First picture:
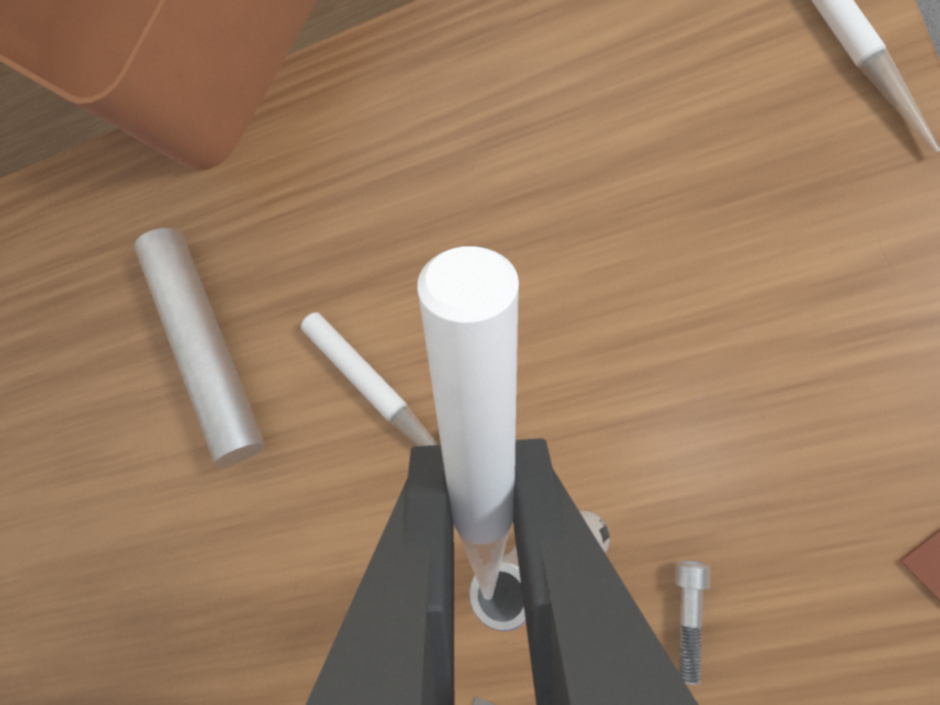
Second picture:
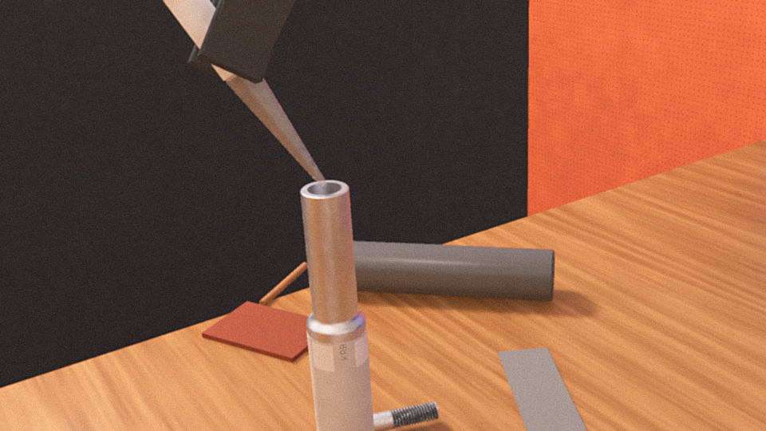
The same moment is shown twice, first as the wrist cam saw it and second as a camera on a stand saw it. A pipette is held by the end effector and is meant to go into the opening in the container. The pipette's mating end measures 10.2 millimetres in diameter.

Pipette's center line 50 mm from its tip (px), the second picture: (225, 52)
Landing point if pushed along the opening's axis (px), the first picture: (490, 593)
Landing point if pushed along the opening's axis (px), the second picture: (325, 191)

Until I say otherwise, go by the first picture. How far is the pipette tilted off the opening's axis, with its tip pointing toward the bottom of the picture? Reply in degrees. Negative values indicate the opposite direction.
28

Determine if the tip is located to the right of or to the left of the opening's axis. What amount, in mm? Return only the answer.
Left, 2.6 mm

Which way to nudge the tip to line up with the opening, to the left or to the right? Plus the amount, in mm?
Right, 2.6 mm
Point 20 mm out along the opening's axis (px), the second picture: (319, 127)
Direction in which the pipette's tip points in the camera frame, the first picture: [0.04, 0.59, 0.80]
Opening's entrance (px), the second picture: (324, 188)
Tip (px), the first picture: (488, 595)
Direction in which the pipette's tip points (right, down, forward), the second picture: [0.57, 0.78, 0.26]
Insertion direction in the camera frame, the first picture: [0.30, 0.13, 0.94]
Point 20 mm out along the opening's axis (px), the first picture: (474, 615)
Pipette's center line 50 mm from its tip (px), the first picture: (481, 499)
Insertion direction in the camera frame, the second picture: [0.06, 0.92, 0.38]
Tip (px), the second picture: (325, 186)
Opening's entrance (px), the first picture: (501, 596)

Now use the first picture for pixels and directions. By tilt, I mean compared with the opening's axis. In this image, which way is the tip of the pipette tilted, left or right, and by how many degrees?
Left, 13 degrees

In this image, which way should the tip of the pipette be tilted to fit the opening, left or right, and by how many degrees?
Right, 13 degrees

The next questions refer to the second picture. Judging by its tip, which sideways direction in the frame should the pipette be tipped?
Left
